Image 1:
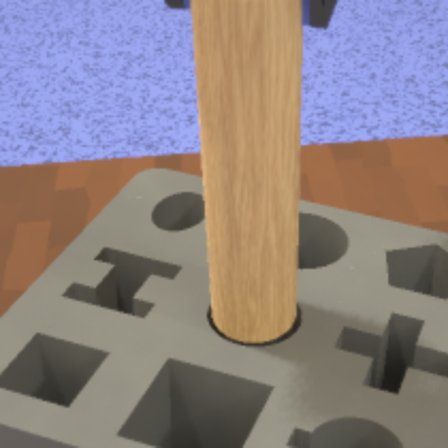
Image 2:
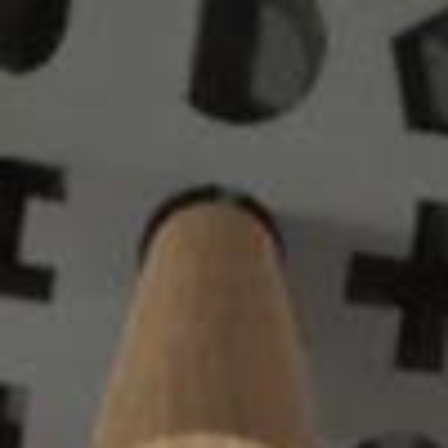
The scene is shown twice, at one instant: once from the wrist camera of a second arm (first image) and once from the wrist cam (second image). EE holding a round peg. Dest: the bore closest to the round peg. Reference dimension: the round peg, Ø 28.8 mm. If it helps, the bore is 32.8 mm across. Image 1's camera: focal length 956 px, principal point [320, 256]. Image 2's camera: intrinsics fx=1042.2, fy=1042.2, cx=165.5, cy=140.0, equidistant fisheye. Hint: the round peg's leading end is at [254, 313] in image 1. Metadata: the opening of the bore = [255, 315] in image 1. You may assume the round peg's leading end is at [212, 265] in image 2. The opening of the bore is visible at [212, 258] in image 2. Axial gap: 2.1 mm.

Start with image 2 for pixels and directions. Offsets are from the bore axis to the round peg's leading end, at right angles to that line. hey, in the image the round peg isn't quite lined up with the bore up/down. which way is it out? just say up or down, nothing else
down
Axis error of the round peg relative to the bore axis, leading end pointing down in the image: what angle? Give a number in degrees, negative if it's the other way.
-9
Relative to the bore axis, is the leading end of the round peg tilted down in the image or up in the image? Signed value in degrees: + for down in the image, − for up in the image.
-9
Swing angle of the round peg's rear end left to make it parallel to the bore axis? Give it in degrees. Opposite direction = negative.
0
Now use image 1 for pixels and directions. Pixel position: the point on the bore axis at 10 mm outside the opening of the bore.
[255, 292]
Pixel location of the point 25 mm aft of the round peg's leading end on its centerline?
[253, 261]
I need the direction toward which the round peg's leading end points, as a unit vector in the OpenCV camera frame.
[-0.03, 0.71, 0.70]
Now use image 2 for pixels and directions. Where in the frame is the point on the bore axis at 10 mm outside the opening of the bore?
[212, 262]
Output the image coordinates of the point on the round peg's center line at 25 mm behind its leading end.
[211, 296]
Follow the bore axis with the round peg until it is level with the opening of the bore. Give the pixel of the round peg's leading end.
[212, 265]
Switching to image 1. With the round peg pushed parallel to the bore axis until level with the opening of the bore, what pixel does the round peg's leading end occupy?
[254, 317]
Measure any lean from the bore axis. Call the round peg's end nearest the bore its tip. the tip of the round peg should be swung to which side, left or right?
left
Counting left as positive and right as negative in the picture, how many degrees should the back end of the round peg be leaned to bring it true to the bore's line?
-2°
